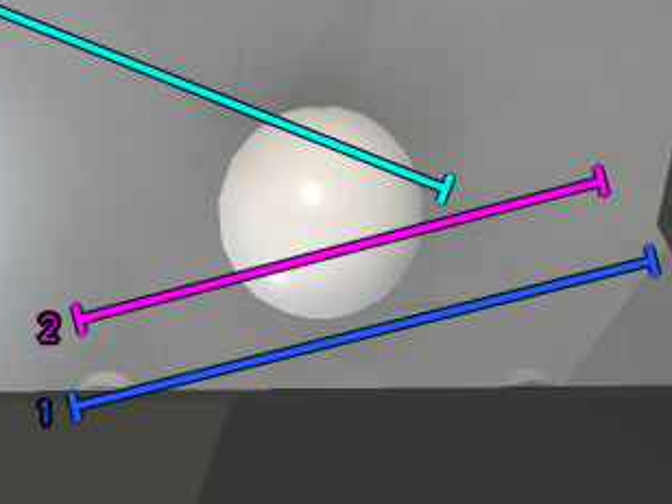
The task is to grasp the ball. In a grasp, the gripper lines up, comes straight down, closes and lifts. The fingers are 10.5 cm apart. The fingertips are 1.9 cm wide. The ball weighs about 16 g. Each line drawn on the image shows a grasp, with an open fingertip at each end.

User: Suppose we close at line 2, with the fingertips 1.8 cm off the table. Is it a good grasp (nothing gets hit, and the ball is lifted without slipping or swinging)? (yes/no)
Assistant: yes
